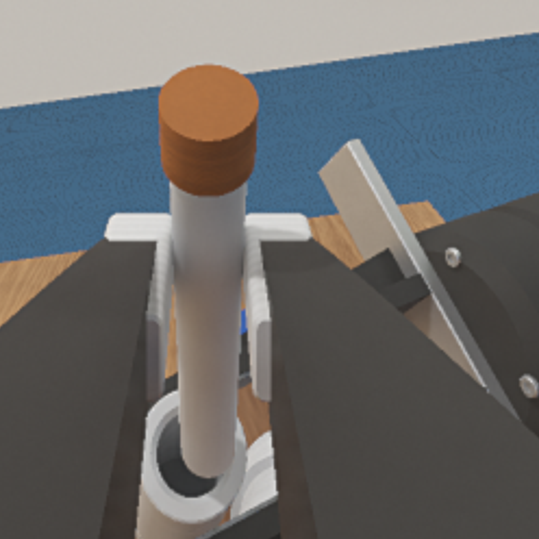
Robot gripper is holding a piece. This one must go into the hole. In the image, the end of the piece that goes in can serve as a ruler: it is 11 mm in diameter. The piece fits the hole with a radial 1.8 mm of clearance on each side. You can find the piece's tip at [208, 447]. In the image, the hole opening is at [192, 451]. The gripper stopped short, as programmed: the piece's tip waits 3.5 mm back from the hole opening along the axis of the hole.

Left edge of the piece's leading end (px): [183, 448]
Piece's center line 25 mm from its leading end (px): [208, 385]
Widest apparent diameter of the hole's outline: 87 px
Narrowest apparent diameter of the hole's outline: 71 px
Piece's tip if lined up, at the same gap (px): [193, 447]
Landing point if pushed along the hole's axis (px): [206, 451]
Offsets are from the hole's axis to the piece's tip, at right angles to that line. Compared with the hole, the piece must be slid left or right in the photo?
Left
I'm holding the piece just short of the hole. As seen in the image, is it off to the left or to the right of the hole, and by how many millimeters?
To the right, 2.9 mm
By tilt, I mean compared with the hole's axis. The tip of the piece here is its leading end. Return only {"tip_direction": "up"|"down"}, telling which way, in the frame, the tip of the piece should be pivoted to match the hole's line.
{"tip_direction": "up"}
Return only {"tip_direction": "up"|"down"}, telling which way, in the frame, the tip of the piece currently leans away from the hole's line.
{"tip_direction": "down"}
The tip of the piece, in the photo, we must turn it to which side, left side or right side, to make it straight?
left
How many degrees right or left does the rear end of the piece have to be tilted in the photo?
5.5° right.
